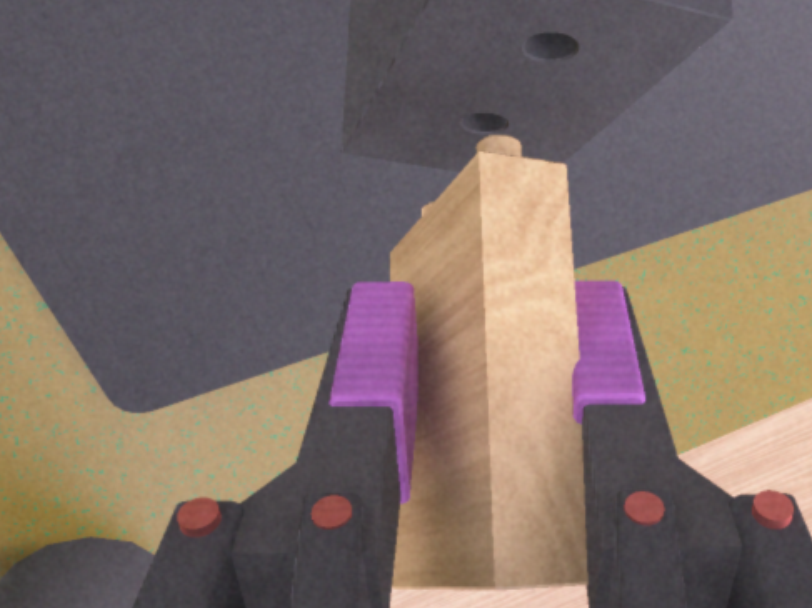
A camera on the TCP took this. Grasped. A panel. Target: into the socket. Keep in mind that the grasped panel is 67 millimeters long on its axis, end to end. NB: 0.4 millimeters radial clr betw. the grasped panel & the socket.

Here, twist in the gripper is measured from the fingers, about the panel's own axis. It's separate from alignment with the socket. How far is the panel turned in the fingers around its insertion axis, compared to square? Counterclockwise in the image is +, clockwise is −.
-22.3°
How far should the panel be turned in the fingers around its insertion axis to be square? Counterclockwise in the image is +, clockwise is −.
22.3°
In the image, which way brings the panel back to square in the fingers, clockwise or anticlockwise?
anticlockwise
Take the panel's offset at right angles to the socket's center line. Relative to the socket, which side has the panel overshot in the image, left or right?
Left
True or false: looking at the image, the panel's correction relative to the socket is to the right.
True
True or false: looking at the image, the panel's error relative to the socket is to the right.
False
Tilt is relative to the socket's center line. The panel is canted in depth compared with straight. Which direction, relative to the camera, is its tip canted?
Away from the camera
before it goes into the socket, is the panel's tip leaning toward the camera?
no
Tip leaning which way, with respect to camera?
Away from the camera.
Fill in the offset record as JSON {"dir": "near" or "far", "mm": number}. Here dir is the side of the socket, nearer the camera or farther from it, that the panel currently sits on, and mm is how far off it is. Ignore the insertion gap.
{"dir": "far", "mm": 13}
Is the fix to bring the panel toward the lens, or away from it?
Toward the lens, 13 mm.
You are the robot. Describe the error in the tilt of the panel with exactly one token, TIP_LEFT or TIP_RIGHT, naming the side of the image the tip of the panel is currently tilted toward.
TIP_LEFT
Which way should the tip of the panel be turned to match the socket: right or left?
Right
